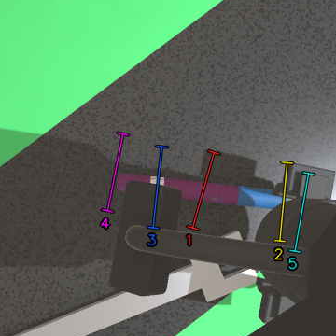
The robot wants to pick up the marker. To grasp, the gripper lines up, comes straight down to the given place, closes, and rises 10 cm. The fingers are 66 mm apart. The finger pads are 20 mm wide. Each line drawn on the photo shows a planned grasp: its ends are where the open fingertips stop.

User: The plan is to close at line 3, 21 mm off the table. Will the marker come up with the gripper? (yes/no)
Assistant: no
